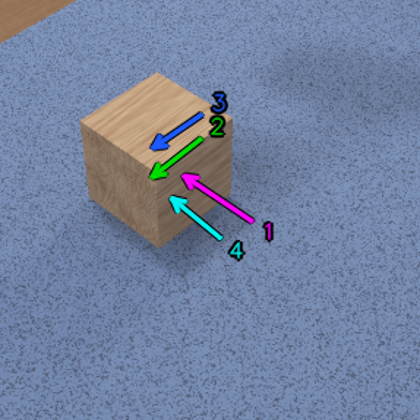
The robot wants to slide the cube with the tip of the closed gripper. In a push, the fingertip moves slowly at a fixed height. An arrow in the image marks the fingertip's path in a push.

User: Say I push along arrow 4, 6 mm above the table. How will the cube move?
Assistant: It slides along with almost no turn.
